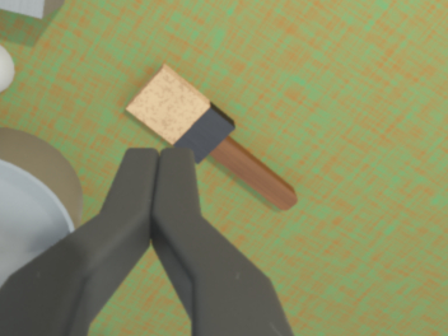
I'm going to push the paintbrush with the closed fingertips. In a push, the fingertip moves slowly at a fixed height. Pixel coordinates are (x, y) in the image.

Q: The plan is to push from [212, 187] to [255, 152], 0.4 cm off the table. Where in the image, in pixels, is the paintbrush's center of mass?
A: [210, 138]

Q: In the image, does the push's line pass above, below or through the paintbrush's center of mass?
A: Below it

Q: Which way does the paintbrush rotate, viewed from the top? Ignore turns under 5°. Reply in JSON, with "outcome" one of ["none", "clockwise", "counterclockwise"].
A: {"outcome": "counterclockwise"}
